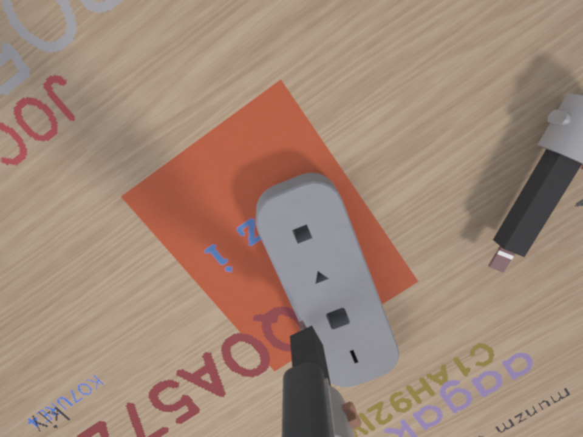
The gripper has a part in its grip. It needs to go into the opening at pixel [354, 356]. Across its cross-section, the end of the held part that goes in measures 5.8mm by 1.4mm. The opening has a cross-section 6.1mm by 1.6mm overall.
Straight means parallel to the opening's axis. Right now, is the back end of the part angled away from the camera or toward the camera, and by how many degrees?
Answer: Toward the camera, 2.6 degrees
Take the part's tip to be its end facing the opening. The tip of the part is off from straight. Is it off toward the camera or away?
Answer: away
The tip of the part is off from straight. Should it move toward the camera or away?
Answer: toward
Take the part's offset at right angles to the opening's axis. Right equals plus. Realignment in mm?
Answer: 14.8 mm
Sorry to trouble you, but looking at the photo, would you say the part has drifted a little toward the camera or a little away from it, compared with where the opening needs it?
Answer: toward
